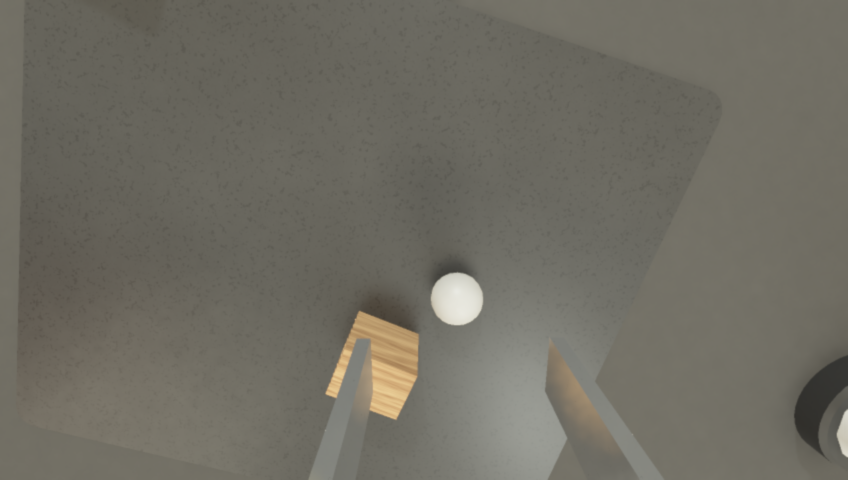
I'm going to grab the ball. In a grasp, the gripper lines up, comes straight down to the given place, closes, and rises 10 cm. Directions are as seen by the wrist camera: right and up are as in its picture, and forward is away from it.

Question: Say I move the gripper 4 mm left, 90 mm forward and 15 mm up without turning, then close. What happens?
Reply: It slips out as the fingers close.

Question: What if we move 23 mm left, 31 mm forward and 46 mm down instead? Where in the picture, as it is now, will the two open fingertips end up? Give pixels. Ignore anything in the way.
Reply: [330, 444] and [471, 444]

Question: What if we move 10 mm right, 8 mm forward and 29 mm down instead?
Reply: [402, 434] and [566, 433]

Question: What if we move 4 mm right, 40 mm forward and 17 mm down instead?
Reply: [392, 371] and [526, 370]

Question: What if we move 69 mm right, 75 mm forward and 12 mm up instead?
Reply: [514, 297] and [625, 297]

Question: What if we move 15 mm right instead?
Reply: [414, 363] and [587, 363]

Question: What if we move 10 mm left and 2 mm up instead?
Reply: [343, 358] and [517, 357]

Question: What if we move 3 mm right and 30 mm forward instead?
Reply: [389, 341] and [531, 340]

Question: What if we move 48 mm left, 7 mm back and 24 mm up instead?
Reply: [228, 299] and [411, 298]
